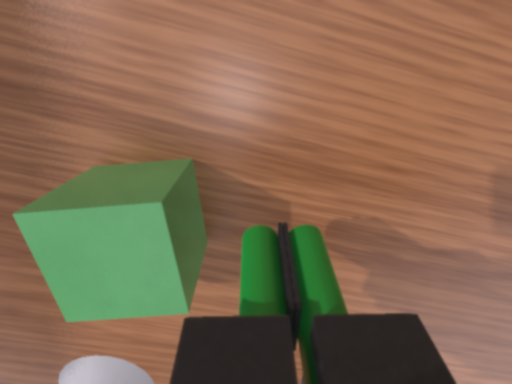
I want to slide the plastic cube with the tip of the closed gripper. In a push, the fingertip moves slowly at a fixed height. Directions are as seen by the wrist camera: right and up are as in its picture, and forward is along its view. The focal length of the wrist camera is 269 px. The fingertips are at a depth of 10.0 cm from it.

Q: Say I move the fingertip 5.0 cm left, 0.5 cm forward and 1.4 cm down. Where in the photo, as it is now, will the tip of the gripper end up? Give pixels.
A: [150, 276]

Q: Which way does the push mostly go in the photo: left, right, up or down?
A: left

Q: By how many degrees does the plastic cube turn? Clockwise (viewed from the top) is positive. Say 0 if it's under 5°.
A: 21

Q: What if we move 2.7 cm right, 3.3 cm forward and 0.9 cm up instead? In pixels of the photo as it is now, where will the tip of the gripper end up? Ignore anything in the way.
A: [330, 213]

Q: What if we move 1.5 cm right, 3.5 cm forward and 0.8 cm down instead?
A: [304, 246]

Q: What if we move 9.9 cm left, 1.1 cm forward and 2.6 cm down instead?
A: [39, 301]
